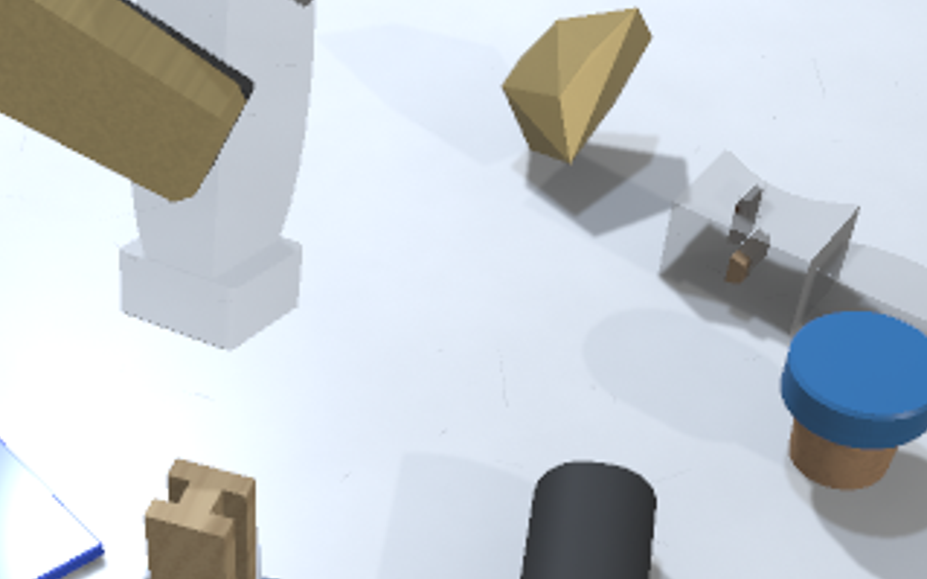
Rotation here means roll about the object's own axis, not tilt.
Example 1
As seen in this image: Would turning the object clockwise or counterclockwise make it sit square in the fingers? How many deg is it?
counterclockwise, 11.5°

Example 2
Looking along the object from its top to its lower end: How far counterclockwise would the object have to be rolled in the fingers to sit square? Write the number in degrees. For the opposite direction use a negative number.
+11.5

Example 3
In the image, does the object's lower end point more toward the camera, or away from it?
away

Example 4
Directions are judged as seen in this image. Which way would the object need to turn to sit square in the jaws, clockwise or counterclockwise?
counterclockwise
